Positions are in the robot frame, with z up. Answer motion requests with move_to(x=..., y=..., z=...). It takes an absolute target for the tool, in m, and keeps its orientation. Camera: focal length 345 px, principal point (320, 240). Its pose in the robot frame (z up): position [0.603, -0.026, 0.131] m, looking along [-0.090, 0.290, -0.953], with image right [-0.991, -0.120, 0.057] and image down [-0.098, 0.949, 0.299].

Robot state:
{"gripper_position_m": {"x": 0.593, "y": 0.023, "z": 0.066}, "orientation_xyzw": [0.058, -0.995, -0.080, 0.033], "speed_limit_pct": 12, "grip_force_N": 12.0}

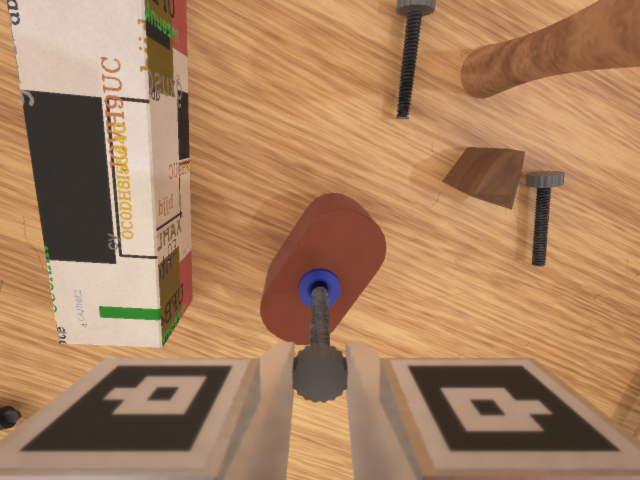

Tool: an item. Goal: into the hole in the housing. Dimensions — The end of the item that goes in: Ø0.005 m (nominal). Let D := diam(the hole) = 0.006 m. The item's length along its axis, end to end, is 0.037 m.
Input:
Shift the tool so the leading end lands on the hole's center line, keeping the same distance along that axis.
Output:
move_to(x=0.593, y=0.024, z=0.066)

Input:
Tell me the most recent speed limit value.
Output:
12%
